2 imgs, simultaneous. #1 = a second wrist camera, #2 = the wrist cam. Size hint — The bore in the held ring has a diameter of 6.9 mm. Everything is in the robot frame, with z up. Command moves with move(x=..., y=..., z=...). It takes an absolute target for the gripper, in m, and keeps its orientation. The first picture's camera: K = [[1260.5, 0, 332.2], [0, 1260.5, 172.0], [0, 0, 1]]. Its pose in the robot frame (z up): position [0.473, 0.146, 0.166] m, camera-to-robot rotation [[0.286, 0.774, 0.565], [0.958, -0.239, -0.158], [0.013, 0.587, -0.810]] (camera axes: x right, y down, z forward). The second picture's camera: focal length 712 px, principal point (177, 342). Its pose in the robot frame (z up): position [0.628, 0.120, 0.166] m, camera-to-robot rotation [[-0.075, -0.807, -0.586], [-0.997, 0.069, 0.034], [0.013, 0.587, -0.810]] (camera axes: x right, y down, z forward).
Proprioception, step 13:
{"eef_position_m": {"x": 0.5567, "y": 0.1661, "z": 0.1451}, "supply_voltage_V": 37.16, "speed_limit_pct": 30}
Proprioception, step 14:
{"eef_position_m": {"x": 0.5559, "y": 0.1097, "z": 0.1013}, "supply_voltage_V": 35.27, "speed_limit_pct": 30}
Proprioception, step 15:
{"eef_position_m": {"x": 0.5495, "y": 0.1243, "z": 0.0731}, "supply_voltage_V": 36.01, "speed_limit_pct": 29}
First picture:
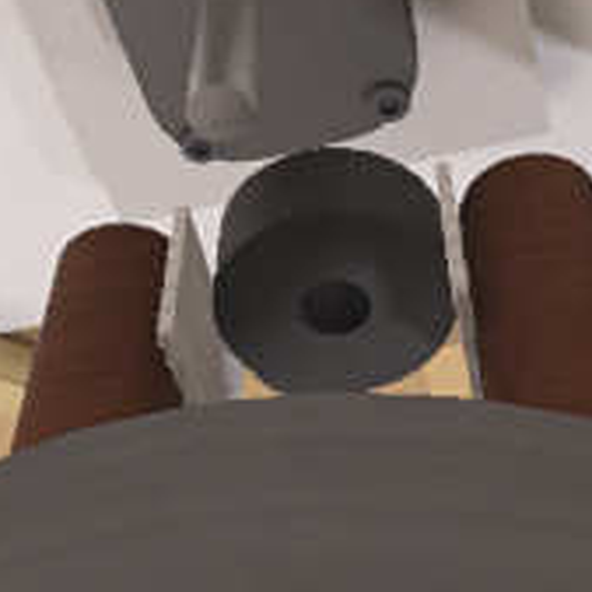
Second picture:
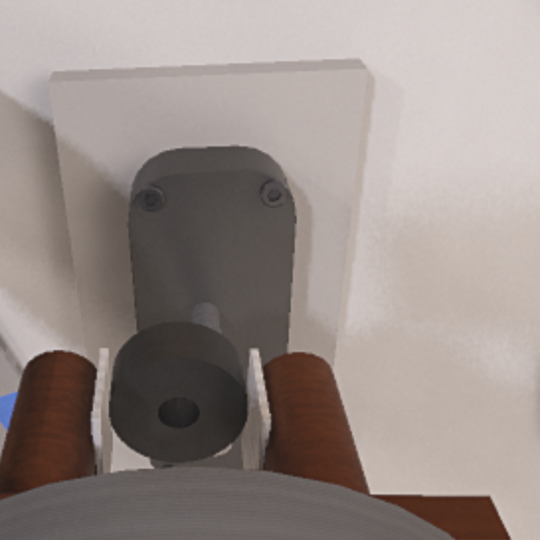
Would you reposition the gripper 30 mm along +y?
move(x=0.5495, y=0.1543, z=0.0731)
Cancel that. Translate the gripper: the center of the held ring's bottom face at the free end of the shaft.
move(x=0.5320, y=0.1184, z=0.0730)
